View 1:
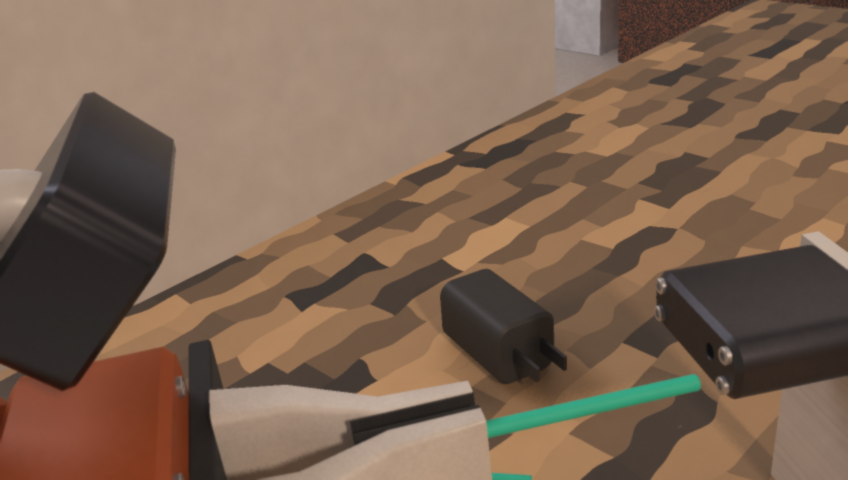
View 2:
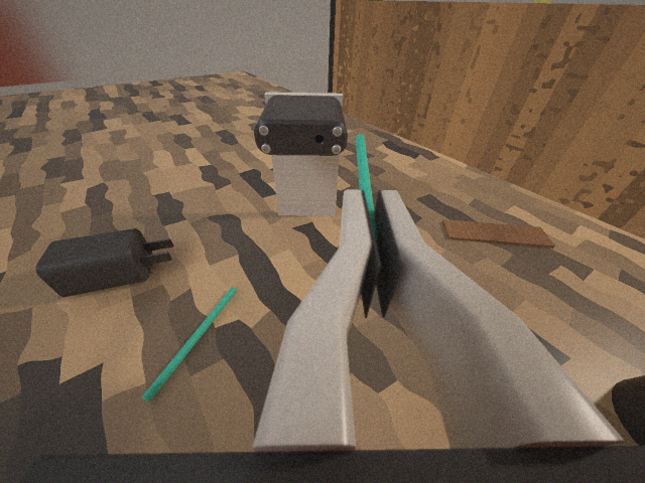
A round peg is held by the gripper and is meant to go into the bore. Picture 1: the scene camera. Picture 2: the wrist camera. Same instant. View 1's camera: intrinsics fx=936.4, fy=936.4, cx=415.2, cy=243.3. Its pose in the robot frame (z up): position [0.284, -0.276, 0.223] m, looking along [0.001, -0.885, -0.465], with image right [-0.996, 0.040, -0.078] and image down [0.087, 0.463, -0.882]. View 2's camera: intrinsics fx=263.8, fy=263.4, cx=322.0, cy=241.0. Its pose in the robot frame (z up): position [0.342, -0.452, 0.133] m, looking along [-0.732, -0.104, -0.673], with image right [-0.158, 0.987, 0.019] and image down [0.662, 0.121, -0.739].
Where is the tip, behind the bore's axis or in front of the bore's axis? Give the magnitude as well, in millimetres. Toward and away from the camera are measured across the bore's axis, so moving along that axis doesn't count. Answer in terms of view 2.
1.8 mm in front
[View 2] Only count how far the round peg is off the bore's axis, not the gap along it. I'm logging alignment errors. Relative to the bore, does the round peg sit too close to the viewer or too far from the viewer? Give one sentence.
It sits too close to the viewer.
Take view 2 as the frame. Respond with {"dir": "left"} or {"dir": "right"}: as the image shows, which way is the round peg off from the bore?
{"dir": "right"}
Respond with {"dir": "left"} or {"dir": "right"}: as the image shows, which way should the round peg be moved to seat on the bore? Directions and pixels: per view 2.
{"dir": "left"}
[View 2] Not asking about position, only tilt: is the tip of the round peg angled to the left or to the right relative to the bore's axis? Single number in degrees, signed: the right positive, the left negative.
+4.5
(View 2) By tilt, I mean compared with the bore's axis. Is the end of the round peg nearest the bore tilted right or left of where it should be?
right
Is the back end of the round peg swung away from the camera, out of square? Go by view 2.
Yes
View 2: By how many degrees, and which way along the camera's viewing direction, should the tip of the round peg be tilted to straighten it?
3.6° away from the camera
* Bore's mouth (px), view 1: [709, 351]
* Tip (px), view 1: [698, 381]
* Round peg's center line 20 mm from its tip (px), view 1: [616, 400]
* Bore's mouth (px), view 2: [319, 139]
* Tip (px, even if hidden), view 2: [359, 137]
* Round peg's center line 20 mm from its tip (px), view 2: [362, 160]
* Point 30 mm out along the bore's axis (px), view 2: [320, 167]
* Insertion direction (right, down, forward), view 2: [-0.02, -0.67, 0.74]
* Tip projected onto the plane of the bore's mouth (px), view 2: [356, 128]
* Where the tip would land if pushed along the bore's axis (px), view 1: [748, 371]
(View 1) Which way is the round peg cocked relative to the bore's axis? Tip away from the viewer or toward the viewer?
Toward
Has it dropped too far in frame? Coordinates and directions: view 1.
Yes
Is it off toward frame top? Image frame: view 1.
No
